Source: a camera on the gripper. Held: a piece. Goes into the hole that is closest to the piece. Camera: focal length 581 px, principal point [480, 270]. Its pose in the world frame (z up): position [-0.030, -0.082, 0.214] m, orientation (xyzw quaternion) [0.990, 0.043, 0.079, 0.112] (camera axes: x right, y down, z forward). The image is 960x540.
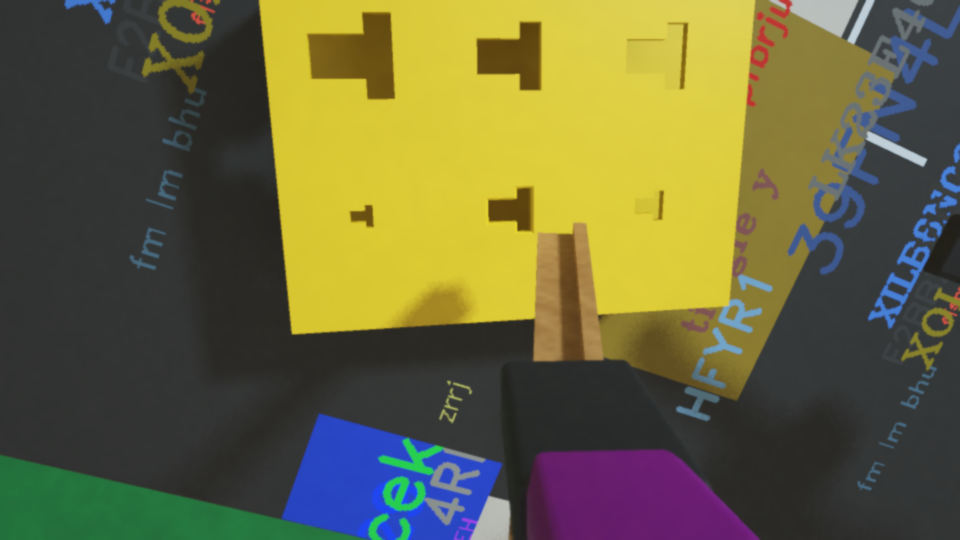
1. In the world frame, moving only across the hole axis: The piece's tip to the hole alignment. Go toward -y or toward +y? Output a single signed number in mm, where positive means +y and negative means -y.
3.7
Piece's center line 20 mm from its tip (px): [562, 285]

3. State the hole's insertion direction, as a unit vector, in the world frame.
[0.00, 0.00, -1.00]
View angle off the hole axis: 14°

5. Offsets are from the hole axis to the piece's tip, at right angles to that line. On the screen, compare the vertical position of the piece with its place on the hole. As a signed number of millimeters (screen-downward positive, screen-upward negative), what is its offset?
+4.5 mm
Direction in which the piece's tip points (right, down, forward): [0.10, -0.52, 0.85]
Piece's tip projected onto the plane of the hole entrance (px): [533, 225]
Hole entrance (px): [510, 211]
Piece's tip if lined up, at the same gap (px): [533, 226]
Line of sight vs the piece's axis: 28°

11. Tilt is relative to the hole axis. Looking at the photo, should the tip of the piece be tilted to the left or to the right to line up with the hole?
To the left.

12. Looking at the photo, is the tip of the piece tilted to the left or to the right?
To the right.

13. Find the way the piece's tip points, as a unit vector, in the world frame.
[0.20, 0.33, -0.92]

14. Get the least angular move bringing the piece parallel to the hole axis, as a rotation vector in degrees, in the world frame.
[-19, 12, 0]

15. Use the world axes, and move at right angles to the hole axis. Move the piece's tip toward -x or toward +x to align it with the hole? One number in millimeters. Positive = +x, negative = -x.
-7.7

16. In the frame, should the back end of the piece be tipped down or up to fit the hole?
up

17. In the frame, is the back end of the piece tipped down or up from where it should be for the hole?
down
